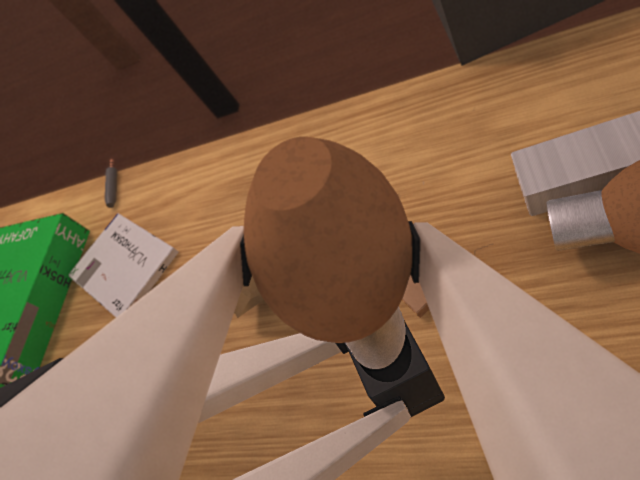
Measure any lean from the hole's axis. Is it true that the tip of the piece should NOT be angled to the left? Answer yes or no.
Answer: yes
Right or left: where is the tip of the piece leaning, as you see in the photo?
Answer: left
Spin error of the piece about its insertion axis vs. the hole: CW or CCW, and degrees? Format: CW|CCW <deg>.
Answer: CW 19.5
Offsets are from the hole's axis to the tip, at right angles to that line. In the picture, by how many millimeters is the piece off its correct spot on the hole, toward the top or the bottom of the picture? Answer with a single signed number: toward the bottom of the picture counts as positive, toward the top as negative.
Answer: +6.7 mm
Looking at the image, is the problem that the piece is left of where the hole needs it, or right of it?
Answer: It's right of it.
